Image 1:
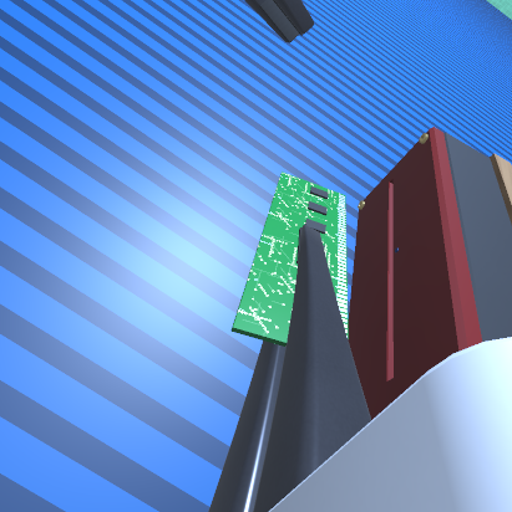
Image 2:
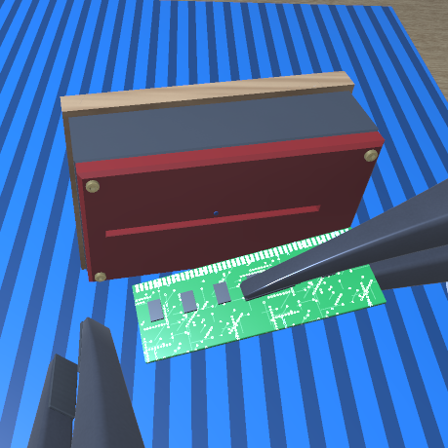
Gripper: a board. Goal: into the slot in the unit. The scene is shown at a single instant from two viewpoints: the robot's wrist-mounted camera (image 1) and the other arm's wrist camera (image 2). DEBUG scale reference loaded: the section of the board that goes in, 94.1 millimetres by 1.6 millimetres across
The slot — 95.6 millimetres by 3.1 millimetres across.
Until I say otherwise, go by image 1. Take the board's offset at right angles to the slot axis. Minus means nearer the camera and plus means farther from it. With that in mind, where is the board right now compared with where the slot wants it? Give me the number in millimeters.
-0.8 mm
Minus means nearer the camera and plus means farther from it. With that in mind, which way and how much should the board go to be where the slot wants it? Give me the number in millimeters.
+0.8 mm
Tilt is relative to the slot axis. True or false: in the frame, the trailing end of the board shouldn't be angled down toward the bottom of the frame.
True
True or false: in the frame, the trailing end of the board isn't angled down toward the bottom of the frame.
False
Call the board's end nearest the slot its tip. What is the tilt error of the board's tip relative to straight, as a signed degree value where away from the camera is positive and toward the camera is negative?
-6°
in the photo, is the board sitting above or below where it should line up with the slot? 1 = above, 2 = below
2
